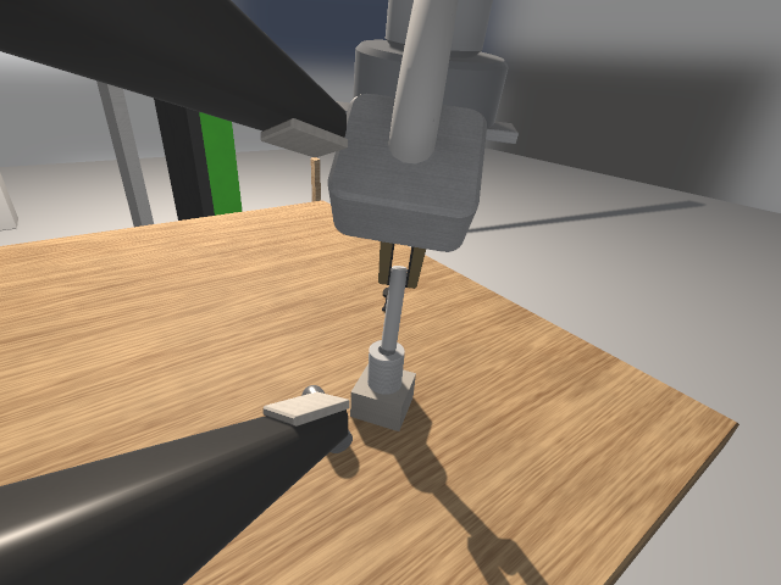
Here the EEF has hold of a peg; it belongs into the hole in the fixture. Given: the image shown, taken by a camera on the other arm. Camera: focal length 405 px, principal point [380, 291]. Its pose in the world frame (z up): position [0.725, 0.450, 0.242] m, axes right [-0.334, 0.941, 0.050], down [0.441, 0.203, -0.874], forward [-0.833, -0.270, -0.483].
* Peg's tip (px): [388, 349]
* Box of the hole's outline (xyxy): [378, 345, 395, 355]
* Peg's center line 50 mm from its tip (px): [397, 284]
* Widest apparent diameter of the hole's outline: 16 px
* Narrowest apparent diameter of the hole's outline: 10 px

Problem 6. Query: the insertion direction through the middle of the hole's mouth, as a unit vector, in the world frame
[0.00, 0.00, -1.00]

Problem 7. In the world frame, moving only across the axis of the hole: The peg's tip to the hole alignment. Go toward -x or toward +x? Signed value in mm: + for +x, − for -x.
-0.8
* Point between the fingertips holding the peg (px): [397, 284]

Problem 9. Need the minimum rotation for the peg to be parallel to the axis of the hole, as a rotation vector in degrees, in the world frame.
[-1, 17, 0]

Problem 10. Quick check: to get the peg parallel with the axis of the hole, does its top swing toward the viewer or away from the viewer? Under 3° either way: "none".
Toward

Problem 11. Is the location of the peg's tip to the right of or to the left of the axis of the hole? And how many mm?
Right, 0.9 mm

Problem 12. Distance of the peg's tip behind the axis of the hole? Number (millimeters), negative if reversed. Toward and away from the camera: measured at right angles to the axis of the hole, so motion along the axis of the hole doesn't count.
-1.1
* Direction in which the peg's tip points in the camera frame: [-0.13, 0.97, 0.21]

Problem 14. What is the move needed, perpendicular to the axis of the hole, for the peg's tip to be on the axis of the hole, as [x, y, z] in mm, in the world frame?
[-0.8, -1.2, 0.0]
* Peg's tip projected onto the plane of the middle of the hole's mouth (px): [388, 350]
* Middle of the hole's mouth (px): [386, 349]
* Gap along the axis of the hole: 1.5 mm

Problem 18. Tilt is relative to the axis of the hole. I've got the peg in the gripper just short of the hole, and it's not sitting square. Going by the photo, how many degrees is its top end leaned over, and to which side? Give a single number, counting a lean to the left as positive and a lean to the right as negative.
-4°
